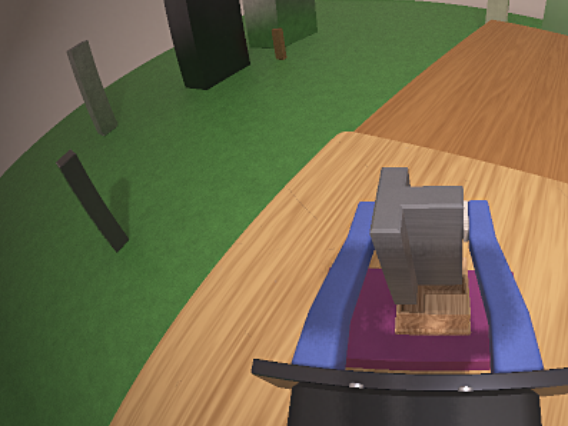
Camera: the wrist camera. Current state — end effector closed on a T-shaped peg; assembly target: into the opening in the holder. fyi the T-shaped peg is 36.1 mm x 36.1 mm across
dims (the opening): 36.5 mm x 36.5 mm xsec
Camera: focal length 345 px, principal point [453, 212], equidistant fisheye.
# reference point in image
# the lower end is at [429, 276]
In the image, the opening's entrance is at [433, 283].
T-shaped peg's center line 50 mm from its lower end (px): [422, 221]
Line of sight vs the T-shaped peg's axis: 29 degrees
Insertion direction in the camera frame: [-0.07, 0.71, 0.70]
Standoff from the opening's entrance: 11.0 mm
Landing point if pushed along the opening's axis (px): [429, 286]
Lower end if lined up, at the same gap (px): [434, 273]
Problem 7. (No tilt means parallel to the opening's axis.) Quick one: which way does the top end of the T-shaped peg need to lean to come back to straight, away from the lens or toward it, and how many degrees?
Away from the lens, 6°
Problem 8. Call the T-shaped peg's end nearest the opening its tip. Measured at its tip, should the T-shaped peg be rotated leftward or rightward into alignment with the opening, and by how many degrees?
Leftward, 4°
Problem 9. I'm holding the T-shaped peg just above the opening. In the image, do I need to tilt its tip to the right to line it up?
No
